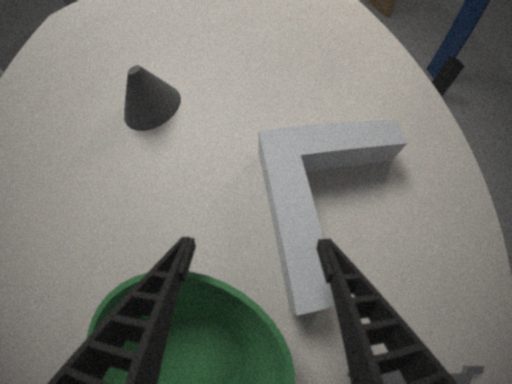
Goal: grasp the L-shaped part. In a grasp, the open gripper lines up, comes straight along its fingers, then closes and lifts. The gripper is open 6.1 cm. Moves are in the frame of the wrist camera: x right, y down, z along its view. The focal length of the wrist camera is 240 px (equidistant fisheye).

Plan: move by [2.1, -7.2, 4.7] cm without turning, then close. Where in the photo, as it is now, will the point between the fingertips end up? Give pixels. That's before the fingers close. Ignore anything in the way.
[285, 125]

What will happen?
The fingers miss it, and close on air.
